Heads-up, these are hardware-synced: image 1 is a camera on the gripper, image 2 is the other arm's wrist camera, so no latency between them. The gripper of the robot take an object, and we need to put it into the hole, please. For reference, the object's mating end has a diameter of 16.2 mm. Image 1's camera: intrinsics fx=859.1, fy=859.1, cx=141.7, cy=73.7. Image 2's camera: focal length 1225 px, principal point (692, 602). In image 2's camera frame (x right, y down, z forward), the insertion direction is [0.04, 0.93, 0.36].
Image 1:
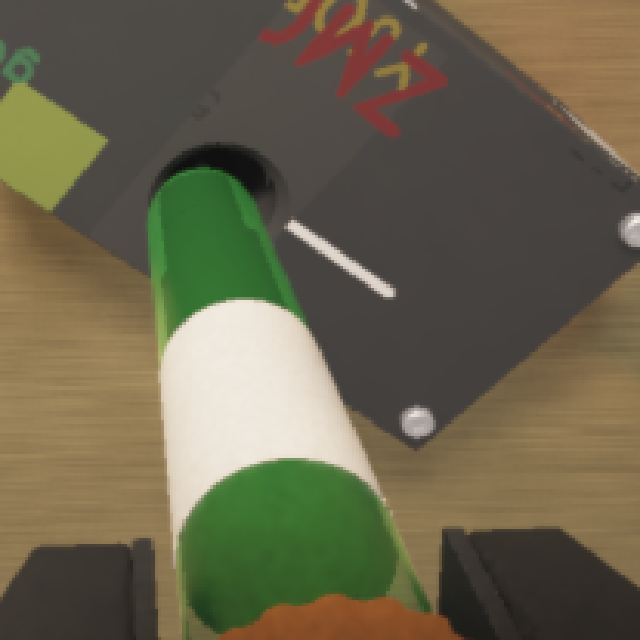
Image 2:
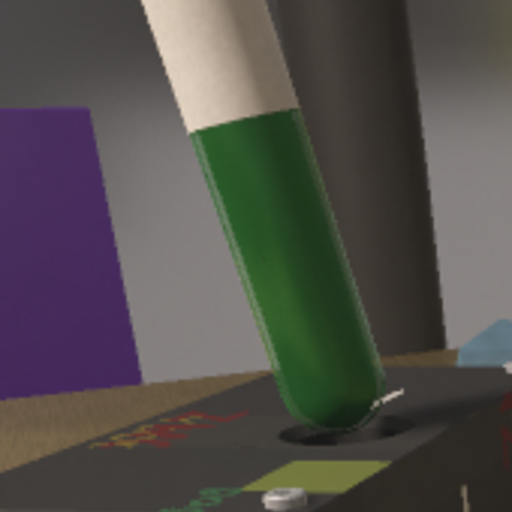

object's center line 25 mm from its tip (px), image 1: (216, 276)
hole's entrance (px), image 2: (347, 429)
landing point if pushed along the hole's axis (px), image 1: (198, 204)
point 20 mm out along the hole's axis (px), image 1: (227, 283)
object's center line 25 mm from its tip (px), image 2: (296, 276)
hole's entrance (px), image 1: (219, 206)
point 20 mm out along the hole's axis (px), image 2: (330, 305)
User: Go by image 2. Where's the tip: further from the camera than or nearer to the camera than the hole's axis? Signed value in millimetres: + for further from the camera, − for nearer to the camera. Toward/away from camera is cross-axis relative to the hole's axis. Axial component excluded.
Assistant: -3
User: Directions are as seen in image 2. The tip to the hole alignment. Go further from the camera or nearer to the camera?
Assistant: further
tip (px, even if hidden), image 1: (198, 205)
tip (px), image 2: (349, 431)
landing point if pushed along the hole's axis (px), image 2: (349, 433)
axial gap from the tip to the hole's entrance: 0 mm
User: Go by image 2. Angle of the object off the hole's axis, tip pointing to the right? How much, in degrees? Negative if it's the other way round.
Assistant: 10
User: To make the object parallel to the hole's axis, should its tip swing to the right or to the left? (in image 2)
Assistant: left
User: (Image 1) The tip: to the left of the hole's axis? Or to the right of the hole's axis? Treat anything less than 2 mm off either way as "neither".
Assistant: left
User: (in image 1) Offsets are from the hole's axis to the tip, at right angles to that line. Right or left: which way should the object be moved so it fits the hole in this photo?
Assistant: right
